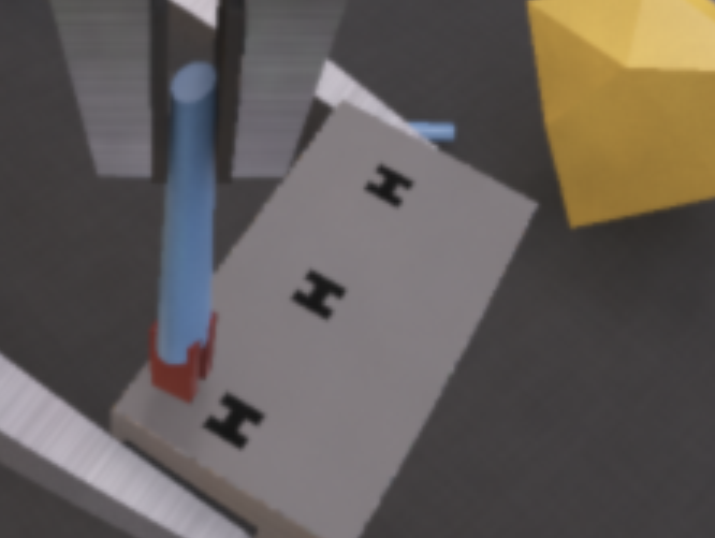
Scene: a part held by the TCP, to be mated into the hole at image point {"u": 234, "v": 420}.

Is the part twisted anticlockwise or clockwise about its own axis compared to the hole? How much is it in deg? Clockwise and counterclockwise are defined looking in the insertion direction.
Anticlockwise, 4 deg
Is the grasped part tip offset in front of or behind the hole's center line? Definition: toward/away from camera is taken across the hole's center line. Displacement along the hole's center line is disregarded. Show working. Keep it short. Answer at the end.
Leading end at (181, 377), hole at (234, 420)
Gap along the axis ≈ 1.7 mm
Pushed straight in, it lands at (180, 383)
Its miss has a component of 24.2 px away from the viewer
Scale that way ≈ 7.52 px/mm
Offset = 24.2 / 7.52 = 3.2 mm
Final answer: Behind
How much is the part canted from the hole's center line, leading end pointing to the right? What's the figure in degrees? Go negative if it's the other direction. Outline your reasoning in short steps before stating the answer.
Leading end at (181, 377)
50 mm back along its center line: (193, 94)
If it were straight, that would be at (226, 110)
The difference has a component of 36.5 px to the left
At about 12.42 px/mm, that's 36.5 / 12.42 = 2.9 mm
Its back end leans asin(2.9 / 50) = 3° that way, so its leading end points to the right
Final answer: +3
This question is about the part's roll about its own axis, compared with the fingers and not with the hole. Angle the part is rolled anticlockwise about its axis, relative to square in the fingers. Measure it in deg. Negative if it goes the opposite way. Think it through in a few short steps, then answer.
Across its leading end, its midline runs from (161, 367) to (201, 387)
Square in the fingers, that would run from (158, 377) to (204, 377)
So it's rolled about 29° clockwise
Final answer: -29
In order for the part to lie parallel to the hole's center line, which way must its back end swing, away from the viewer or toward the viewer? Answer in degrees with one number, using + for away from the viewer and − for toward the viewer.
-1
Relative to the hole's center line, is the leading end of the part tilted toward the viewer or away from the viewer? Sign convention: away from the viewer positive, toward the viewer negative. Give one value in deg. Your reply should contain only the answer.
-1
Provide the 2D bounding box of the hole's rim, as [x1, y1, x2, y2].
[204, 391, 263, 450]
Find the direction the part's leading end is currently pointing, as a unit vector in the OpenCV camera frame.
[0.03, 0.62, 0.79]
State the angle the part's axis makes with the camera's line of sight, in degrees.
27 deg
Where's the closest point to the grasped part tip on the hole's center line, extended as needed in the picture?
(235, 415)
